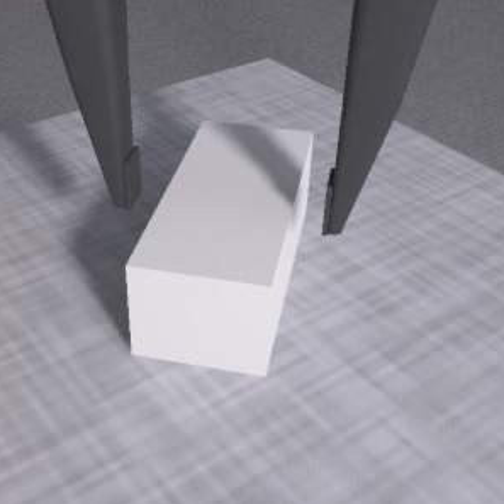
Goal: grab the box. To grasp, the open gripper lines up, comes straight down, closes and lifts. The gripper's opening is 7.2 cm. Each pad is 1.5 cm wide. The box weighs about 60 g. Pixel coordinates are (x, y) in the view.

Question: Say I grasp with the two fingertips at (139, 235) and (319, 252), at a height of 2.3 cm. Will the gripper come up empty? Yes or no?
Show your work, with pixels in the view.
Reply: Way in: clear.
The fingers overlap it by 1.8 cm from their tips.
Width at the pads: 5.0 cm
Once gripped, the pads press on it head-on.
Weight: about 60 g
Center of mass: (230, 233), 1.1 cm horizontally from the middle of where it's gripped
The pads can hold that.
Answer: No
